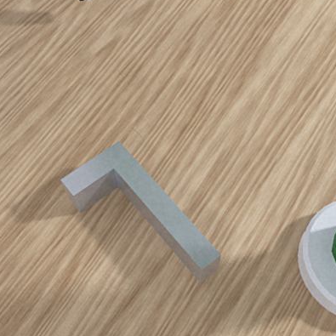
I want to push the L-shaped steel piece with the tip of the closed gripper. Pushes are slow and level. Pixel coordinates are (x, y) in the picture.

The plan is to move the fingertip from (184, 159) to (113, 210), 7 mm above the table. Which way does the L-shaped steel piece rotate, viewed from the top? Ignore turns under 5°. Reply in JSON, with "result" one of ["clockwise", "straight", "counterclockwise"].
{"result": "counterclockwise"}
